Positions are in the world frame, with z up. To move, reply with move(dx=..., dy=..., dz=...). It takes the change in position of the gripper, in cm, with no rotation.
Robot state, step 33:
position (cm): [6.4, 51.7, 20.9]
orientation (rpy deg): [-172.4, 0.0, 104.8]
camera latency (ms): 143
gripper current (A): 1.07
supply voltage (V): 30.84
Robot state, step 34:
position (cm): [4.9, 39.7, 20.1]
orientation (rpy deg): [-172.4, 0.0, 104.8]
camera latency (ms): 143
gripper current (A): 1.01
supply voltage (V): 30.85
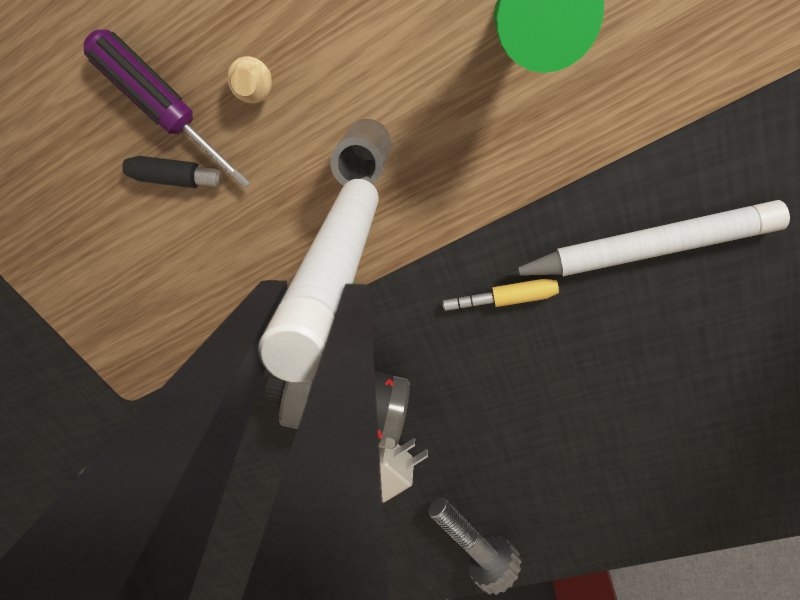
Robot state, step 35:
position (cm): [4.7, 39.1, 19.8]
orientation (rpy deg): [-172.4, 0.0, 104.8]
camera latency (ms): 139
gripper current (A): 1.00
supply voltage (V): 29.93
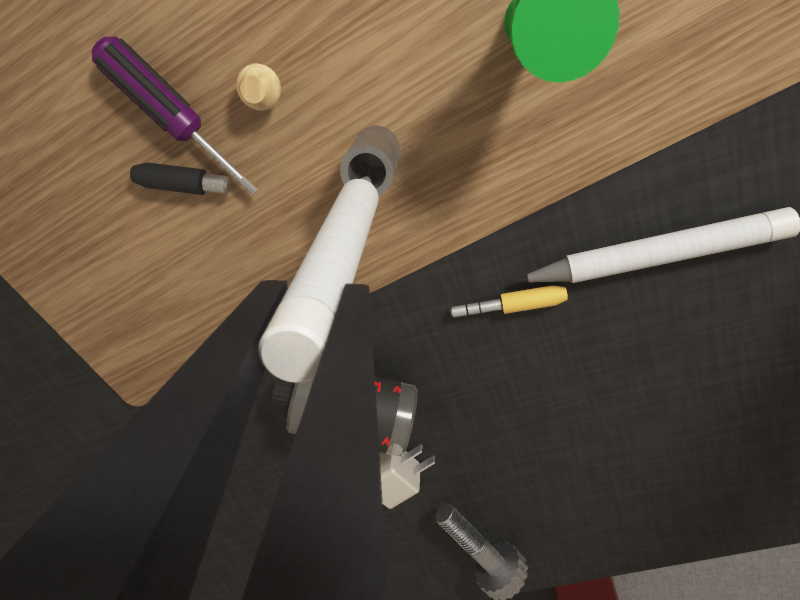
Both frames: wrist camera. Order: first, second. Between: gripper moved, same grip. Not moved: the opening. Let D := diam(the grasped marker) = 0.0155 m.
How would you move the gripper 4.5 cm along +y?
move(dx=0.0, dy=4.5, dz=0.0)
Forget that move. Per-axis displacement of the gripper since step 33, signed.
[-1.7, -12.6, -1.1]
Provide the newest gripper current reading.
1.00 A
